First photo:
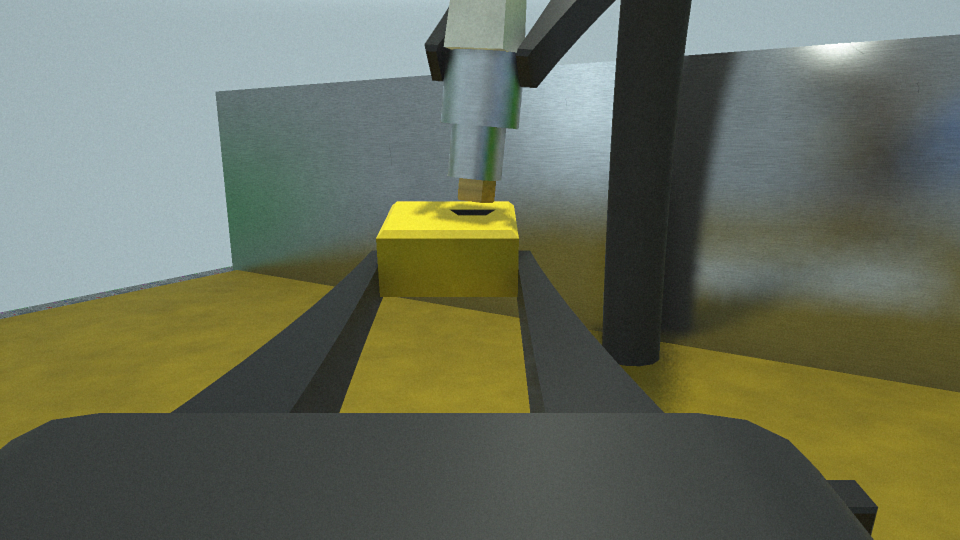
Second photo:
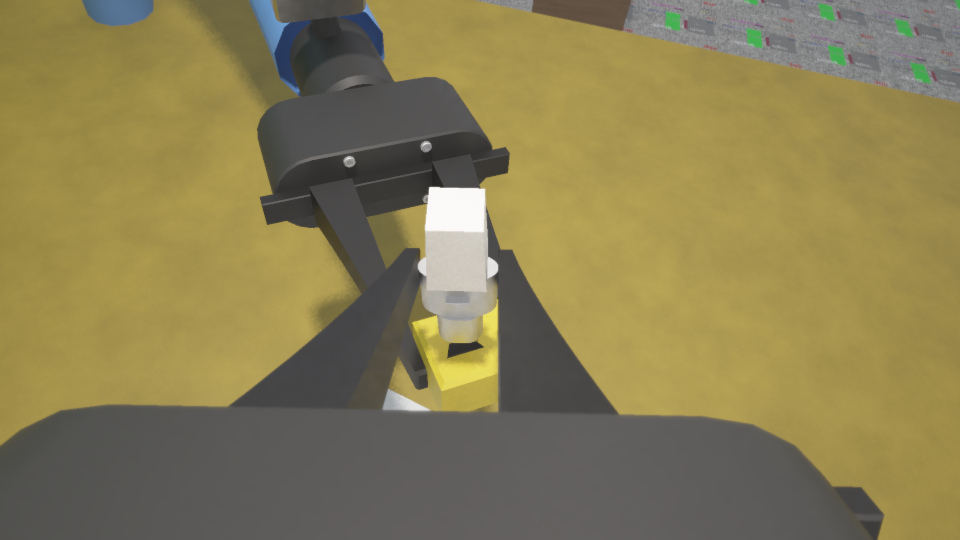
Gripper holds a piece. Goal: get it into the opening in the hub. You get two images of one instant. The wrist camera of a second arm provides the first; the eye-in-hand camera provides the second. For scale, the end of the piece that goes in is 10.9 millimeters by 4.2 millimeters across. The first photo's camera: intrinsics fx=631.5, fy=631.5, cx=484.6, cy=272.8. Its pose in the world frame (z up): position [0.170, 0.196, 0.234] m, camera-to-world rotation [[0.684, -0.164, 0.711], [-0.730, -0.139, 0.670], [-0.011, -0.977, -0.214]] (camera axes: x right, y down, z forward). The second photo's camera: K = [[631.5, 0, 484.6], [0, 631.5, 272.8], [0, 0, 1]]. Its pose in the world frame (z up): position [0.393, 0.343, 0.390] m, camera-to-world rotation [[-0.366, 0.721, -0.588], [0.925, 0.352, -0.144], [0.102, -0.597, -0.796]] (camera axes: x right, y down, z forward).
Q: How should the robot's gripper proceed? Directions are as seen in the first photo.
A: Swing the piece's tail end 5° left and 10° to the near side, pivoting on its tip. Roll it 23° counterclockwise, as seen from its tail end. Move the piece 2 mm to the far side. Then push it straight in.
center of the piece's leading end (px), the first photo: x=472, y=201
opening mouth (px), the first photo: x=472, y=212
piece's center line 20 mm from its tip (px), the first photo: x=478, y=124
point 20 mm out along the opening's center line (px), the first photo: x=471, y=138
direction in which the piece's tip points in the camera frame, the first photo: [-0.09, 0.97, 0.21]
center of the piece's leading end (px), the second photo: x=461, y=335
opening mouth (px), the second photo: x=463, y=346
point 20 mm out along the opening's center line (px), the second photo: x=463, y=304
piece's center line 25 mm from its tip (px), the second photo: x=459, y=292
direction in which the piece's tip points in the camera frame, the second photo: [-0.01, 0.57, 0.82]
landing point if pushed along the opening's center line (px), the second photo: x=461, y=342
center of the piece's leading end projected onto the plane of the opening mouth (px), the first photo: x=472, y=214
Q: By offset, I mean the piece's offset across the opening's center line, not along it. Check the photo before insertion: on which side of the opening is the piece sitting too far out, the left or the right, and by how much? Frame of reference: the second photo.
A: The left, 1 mm
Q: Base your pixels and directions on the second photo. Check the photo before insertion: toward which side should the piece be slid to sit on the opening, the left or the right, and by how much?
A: The right, 1 mm
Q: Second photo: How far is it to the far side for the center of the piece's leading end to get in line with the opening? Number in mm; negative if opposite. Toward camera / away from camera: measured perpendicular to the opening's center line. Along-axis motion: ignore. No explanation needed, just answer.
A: -2
